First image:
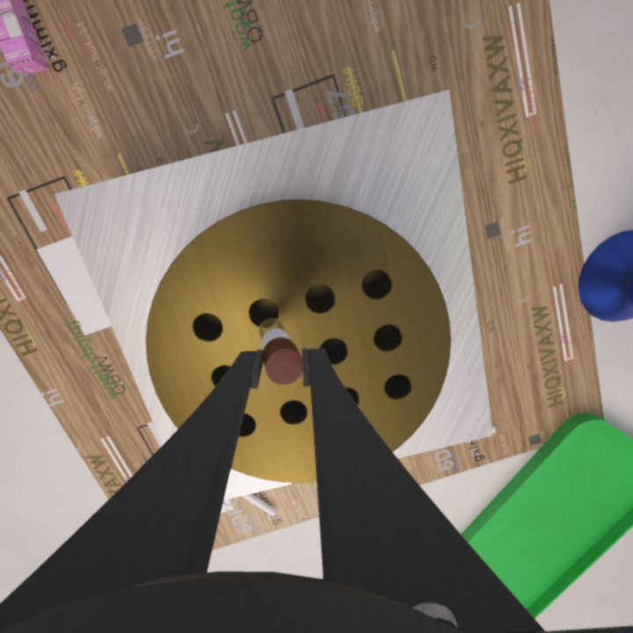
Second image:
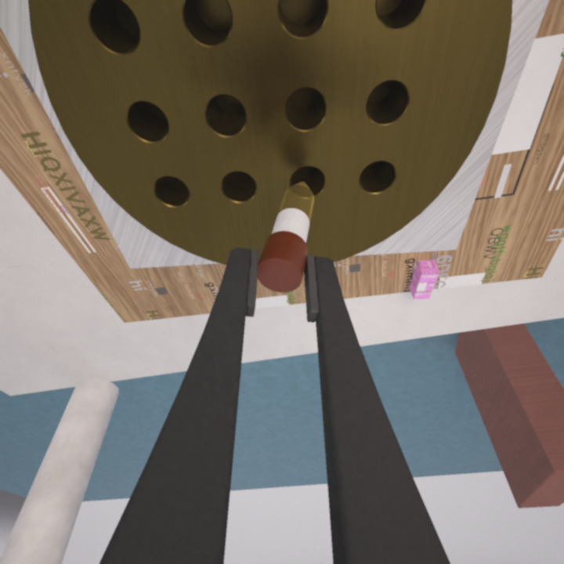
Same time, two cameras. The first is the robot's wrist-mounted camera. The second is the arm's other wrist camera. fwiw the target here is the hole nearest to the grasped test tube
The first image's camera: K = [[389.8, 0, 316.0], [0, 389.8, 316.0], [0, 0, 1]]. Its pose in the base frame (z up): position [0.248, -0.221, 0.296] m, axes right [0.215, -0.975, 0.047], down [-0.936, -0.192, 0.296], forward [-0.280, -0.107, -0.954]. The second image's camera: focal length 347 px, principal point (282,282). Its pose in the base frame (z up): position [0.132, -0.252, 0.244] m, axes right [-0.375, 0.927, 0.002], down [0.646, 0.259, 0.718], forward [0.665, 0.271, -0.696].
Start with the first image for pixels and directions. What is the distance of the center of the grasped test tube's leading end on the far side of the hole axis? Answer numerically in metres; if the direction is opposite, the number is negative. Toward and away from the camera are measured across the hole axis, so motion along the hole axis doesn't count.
0.0019
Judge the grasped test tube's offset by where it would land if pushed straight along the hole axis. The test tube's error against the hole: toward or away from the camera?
Away
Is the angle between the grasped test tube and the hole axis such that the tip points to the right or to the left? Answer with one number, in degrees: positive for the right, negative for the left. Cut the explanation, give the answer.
-9
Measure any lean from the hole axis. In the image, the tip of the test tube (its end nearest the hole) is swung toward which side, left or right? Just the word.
left
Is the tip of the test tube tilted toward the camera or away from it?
away
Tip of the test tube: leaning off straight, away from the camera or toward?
Away
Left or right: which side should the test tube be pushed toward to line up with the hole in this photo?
left
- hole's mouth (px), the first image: (263,313)
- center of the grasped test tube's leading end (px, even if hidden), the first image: (269,323)
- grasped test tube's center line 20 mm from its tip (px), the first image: (274,338)
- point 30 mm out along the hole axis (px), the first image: (257,335)
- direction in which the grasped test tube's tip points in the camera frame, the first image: [-0.22, -0.27, 0.94]
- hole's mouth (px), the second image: (307,182)
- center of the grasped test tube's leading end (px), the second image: (302,184)
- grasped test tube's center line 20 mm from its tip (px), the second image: (294,215)
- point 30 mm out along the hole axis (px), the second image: (312,230)
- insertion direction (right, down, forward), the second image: [0.00, -0.72, 0.70]
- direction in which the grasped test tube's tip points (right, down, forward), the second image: [0.17, -0.70, 0.70]
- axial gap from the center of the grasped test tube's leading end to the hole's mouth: 0.0069 m
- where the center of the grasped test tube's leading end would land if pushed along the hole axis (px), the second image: (301,175)
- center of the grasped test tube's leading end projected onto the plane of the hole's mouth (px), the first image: (270,319)
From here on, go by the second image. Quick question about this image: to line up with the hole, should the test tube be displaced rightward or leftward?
It should be displaced rightward.
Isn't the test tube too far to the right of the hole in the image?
No
